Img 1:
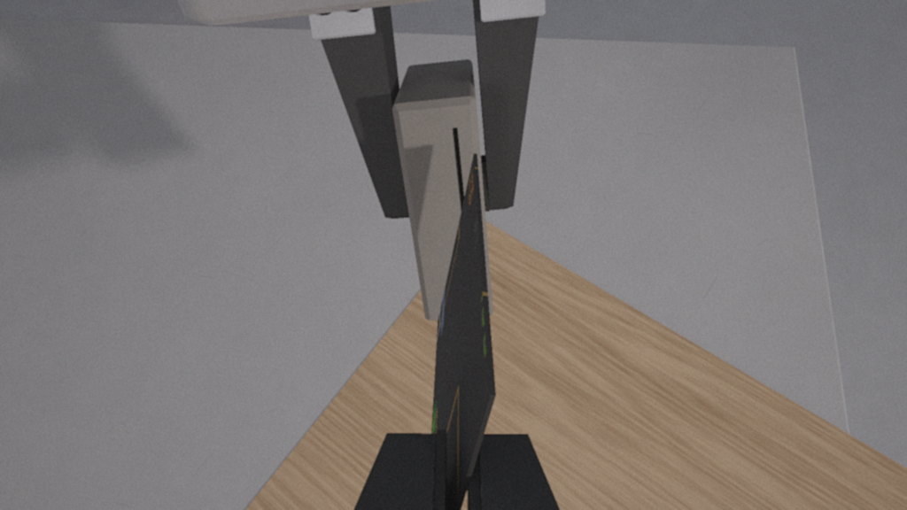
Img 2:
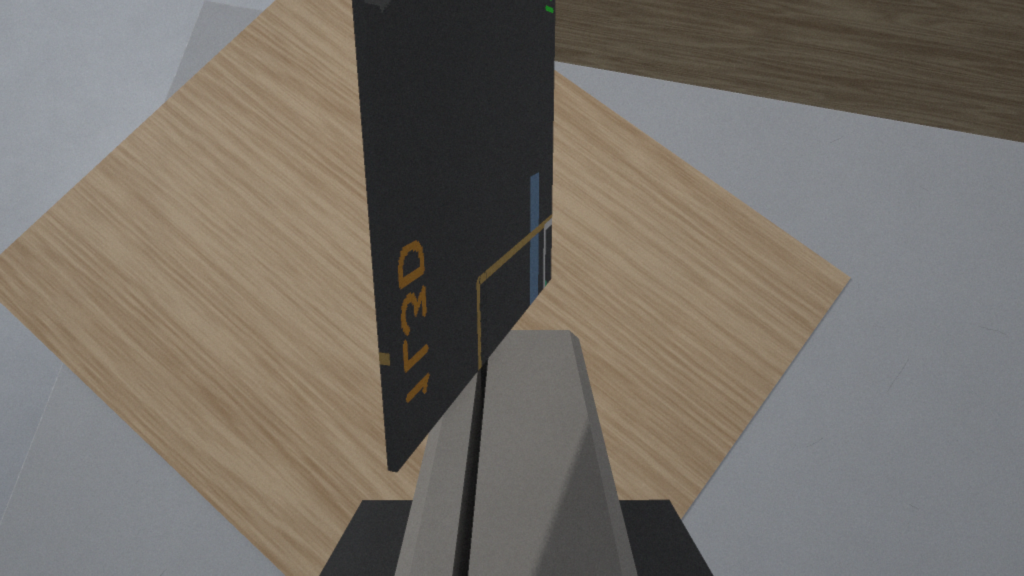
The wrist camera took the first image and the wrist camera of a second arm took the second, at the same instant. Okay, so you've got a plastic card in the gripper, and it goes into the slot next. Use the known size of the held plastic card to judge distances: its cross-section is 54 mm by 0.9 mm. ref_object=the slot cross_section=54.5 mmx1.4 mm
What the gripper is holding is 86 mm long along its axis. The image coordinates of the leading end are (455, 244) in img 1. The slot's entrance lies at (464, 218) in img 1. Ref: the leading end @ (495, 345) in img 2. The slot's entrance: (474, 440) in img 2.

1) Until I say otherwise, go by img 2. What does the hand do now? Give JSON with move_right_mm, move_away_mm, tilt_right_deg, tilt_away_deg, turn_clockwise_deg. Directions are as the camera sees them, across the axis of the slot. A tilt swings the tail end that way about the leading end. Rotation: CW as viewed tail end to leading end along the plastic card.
{"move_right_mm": -2.7, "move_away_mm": -2.1, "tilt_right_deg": 0, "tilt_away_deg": 0, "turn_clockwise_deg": -16}
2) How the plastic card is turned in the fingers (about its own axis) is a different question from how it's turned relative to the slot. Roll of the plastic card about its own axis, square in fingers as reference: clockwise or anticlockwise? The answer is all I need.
clockwise
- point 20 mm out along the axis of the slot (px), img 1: (464, 251)
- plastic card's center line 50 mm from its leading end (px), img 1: (454, 364)
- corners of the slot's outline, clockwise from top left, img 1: (452, 131), (457, 130), (474, 292), (469, 292)
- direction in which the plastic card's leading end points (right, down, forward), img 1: [0.01, -0.50, 0.87]
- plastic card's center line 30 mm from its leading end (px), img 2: (492, 82)
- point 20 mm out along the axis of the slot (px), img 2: (470, 284)
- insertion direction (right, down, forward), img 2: [0.00, 0.95, 0.31]
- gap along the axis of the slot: 11.6 mm
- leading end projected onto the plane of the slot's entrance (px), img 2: (496, 430)
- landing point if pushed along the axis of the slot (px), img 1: (455, 225)
